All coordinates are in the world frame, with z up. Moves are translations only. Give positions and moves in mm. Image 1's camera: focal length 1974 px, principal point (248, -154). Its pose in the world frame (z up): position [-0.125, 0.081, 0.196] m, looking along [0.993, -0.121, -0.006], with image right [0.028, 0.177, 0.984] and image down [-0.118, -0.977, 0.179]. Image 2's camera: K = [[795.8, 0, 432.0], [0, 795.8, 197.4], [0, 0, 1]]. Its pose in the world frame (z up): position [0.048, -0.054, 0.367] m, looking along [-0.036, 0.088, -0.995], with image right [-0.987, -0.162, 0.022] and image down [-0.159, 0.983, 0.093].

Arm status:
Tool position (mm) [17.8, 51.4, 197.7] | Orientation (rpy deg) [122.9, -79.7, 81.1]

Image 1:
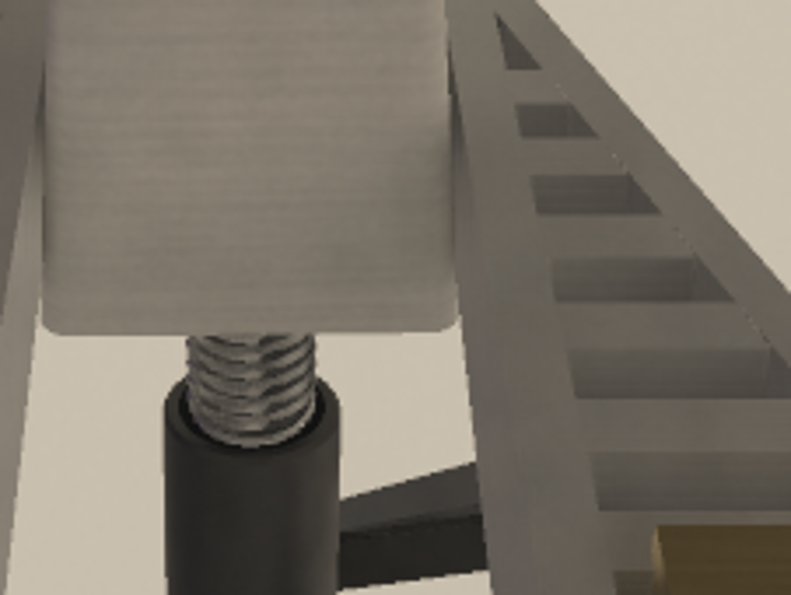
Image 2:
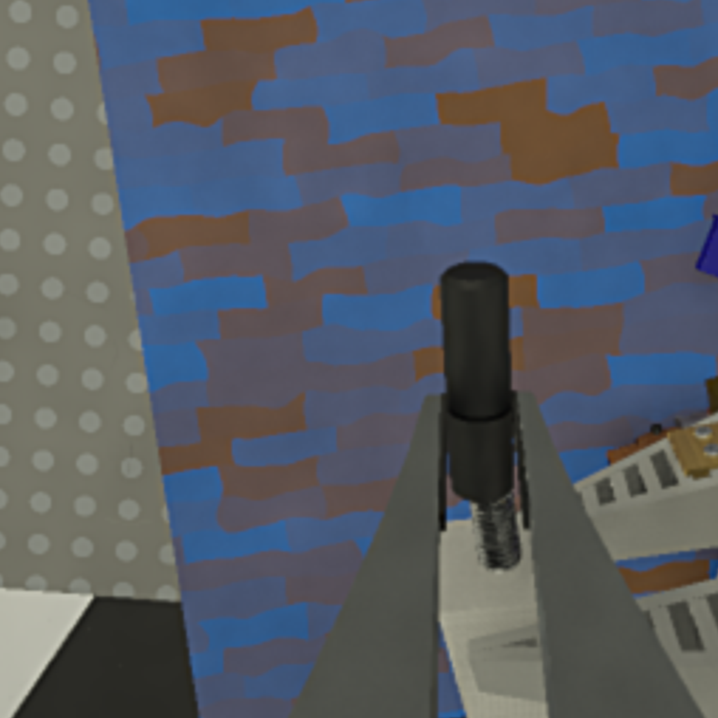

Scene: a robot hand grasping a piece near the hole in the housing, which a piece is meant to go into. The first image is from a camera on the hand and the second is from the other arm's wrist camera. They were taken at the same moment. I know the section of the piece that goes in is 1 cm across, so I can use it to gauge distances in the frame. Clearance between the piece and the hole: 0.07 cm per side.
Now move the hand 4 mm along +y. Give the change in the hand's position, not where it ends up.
[0.0, 4.0, 0.0]
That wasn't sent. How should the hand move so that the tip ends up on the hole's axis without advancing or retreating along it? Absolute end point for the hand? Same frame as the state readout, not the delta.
[19.3, 51.7, 197.6]
